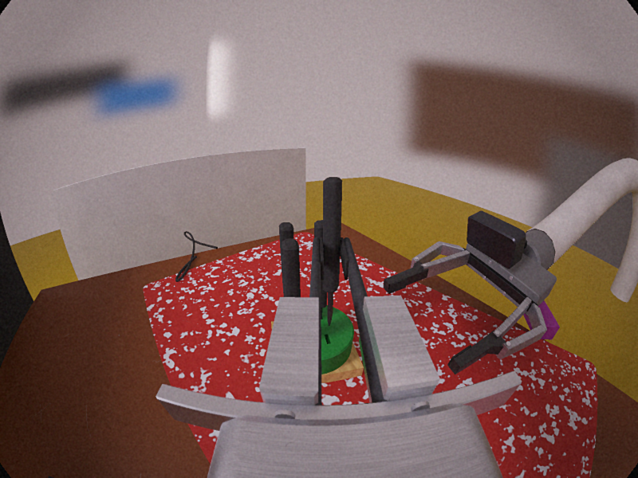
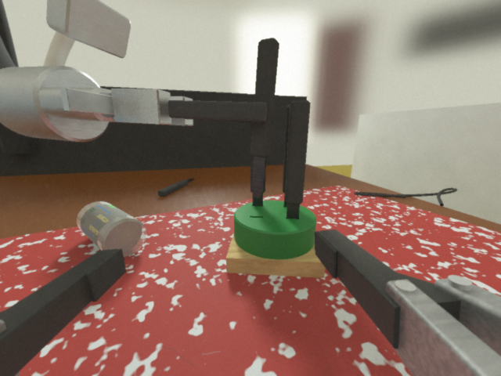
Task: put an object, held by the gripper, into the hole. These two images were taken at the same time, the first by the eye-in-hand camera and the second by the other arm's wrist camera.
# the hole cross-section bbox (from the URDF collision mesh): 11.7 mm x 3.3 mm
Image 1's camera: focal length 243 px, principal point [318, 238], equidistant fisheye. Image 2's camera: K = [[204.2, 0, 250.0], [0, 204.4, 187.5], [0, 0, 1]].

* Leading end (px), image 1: [329, 323]
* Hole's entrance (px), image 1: [327, 338]
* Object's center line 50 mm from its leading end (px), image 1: [331, 270]
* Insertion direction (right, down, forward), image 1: [-0.01, 0.91, 0.41]
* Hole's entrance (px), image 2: [256, 216]
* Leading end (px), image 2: [256, 197]
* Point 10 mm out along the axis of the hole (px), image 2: [256, 206]
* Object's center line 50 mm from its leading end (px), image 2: [261, 137]
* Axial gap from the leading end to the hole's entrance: 18.5 mm
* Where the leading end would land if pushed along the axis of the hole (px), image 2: [256, 217]
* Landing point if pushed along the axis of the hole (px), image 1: [328, 338]

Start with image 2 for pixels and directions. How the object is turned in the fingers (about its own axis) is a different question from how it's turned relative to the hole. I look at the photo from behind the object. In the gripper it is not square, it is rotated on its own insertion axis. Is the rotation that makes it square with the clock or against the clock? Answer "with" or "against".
against

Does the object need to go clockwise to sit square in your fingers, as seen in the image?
No

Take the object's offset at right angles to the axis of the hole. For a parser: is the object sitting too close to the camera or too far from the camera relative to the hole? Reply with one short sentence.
It is too close to the camera.

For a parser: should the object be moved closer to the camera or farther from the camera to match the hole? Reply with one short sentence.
It should be moved farther from the camera.

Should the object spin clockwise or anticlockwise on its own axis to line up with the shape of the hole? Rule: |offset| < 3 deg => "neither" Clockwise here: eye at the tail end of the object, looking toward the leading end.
Anticlockwise

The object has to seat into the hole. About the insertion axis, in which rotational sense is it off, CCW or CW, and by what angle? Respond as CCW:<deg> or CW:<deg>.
CW:27.3

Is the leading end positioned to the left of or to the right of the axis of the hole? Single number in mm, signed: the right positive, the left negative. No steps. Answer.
0.2

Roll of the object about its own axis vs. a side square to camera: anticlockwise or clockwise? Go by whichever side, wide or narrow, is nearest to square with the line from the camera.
Clockwise
